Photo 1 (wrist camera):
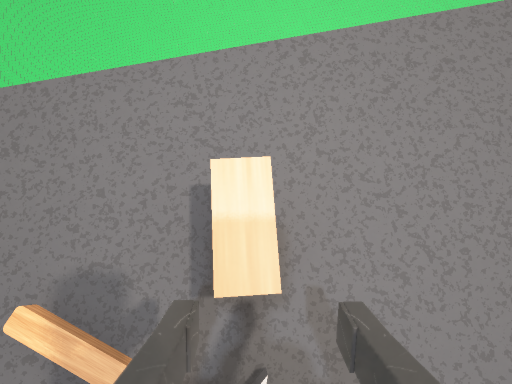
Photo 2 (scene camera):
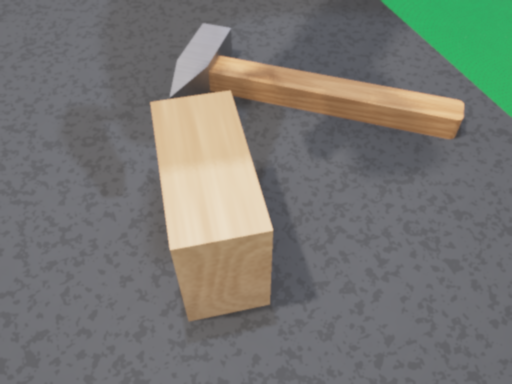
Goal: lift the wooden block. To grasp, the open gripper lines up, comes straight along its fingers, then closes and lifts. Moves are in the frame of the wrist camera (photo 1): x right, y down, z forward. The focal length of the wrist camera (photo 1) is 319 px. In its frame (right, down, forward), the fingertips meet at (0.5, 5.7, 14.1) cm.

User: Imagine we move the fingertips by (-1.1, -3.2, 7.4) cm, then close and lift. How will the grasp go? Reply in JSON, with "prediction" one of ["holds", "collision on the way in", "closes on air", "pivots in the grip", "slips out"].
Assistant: {"prediction": "holds"}

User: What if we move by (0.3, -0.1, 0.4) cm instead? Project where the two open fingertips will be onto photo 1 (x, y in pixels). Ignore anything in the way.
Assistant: (208, 314) and (341, 316)

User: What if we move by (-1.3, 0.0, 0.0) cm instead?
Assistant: (168, 320) and (307, 321)

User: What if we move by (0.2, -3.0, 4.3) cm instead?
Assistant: (216, 237) and (321, 239)

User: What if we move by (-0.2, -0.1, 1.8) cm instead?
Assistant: (201, 304) and (323, 305)

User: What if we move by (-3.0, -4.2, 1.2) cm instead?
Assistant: (140, 221) and (268, 223)
